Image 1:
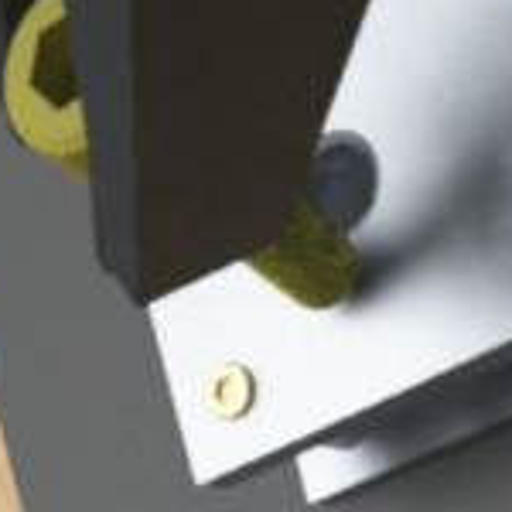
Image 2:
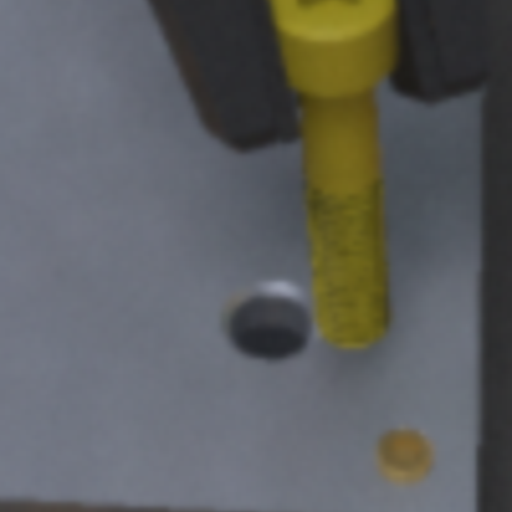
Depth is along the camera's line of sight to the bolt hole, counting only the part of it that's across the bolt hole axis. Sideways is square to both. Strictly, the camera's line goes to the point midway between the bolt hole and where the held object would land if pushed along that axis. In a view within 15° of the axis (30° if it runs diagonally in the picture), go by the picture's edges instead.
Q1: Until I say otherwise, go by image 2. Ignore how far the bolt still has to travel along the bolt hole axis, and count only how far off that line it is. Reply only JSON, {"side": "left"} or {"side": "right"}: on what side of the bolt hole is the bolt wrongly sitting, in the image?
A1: {"side": "right"}
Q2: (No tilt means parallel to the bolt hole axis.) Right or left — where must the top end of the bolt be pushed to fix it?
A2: It must be pushed to the right.
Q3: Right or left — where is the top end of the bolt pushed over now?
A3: It is pushed over to the left.
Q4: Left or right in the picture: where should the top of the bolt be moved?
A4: Right
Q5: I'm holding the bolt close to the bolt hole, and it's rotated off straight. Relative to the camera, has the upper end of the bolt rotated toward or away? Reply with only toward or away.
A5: away
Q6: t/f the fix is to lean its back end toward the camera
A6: true
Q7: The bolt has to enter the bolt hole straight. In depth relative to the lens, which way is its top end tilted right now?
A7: Away from the lens
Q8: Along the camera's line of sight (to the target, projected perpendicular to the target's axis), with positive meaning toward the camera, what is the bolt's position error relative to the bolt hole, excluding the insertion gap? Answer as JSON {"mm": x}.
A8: {"mm": 1.6}
